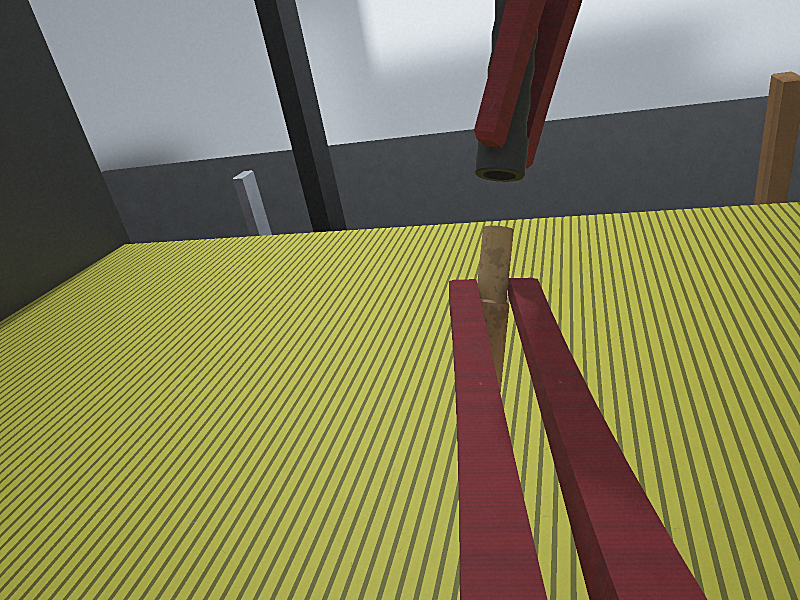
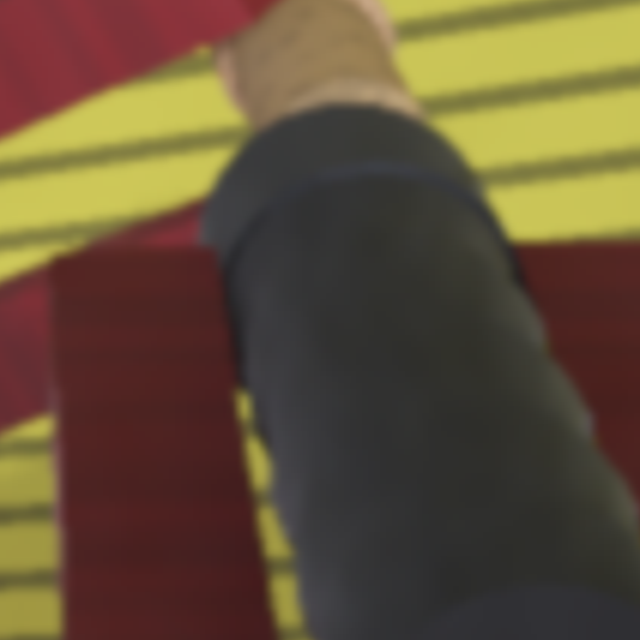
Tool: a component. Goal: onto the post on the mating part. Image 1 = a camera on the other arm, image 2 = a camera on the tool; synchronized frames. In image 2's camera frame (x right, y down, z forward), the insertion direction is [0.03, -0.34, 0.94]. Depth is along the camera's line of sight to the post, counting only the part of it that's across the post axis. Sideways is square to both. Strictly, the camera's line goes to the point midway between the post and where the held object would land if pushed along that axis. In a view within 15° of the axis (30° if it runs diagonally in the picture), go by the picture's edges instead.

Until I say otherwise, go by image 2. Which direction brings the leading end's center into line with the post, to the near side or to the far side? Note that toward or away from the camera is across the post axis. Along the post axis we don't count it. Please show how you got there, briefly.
Image 2: leading end at [342, 237], post at [350, 158]
Image 1: leading end at [499, 175], post at [498, 228]
Let g be the gap along the axis, d the offset away from image 2's camera, and s the offset to the right in image 2
s ≈ -1.5 mm
In image 2 it looks 2.8 mm out along the axis: 0.31 g + 0.95 d + 0.02 s = 2.8
In image 1 it looks 11.9 mm out along the axis: 0.99 g - 0.17 s = 11.9
Solving: g = 11.8 mm, d = -0.9 mm
Answer: Far side
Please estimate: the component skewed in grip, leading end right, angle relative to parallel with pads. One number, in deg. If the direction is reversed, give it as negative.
0
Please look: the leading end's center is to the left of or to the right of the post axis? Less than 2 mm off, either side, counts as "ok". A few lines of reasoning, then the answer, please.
Leading end at [342, 237], post at [350, 158]
Gap along the axis ≈ 11.8 mm
Pushed straight on, it lands at [309, 152]
Its miss has a component of 35.4 px left
Scale that way ≈ 23.96 px/mm
Offset = 35.4 / 23.96 = 1.5 mm
Answer: ok
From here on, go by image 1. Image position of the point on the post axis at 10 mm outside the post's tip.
[502, 185]
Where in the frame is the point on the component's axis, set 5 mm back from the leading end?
[501, 153]
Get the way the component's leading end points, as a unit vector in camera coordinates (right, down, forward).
[-0.11, 0.99, -0.03]
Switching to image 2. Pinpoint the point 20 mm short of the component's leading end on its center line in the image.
[413, 422]
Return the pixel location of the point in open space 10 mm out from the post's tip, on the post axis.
[381, 230]
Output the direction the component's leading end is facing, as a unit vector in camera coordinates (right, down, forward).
[0.03, -0.35, 0.94]
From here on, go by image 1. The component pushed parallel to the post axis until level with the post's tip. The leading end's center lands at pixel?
[494, 227]
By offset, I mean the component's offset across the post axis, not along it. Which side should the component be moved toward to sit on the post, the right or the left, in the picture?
right
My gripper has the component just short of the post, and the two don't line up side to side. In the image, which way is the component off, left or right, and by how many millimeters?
Left, 1.0 mm
